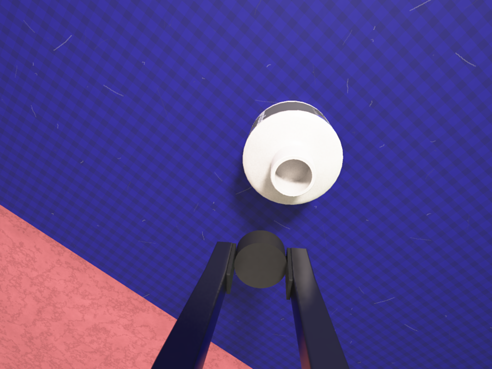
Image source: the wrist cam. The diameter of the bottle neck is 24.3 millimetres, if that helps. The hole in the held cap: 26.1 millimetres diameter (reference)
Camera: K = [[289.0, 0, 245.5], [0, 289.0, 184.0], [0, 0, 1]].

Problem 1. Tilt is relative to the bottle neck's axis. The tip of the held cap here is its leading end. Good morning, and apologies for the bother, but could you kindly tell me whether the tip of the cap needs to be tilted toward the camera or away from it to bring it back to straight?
Toward
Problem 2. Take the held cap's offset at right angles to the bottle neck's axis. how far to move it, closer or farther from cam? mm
closer, 46.3 mm
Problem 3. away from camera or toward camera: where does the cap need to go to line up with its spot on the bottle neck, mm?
toward camera, 46.3 mm
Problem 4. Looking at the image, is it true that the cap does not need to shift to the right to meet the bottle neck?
No
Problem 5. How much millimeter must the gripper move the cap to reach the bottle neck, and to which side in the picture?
17.2 mm to the right
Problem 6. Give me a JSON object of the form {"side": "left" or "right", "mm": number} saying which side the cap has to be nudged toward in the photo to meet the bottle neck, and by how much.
{"side": "right", "mm": 17.2}
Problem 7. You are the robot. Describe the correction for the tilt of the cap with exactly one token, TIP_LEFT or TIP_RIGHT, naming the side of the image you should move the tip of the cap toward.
TIP_RIGHT
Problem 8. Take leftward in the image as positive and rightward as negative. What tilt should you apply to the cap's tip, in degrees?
-4°
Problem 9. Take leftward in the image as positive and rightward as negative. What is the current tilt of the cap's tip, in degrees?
4°
